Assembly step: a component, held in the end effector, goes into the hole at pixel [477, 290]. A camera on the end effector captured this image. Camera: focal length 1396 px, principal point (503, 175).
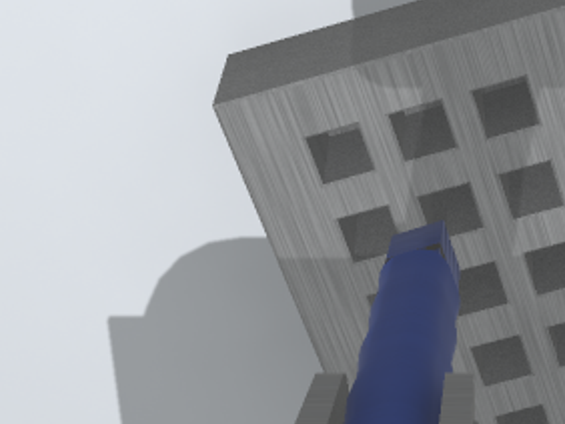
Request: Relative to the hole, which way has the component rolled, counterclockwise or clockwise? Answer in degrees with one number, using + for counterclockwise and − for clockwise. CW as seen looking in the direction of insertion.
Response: 2
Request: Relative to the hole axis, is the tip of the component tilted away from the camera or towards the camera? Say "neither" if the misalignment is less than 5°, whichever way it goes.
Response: Away
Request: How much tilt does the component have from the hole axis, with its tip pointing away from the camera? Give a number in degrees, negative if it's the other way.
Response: 12
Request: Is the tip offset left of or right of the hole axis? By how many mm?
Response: 8.5 mm left
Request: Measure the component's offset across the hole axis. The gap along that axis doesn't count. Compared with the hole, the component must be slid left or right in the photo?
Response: Right
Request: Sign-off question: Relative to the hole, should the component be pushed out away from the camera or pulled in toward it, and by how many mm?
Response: Out away from the camera, 15.8 mm
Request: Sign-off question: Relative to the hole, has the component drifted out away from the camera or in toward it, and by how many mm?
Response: In toward the camera, 15.8 mm
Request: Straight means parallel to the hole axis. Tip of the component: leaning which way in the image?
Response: Right
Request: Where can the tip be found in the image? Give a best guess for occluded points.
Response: (426, 251)
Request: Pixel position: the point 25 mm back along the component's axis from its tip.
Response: (417, 303)
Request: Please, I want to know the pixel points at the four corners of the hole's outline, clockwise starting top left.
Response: (445, 276), (494, 262), (508, 304), (459, 317)
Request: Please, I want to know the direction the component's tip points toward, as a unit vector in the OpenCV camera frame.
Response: [0.00, -0.26, 0.97]
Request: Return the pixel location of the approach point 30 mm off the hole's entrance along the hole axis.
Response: (484, 388)
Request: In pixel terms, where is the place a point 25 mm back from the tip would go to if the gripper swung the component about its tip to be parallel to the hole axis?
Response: (427, 334)
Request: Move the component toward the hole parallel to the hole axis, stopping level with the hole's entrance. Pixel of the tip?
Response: (425, 216)
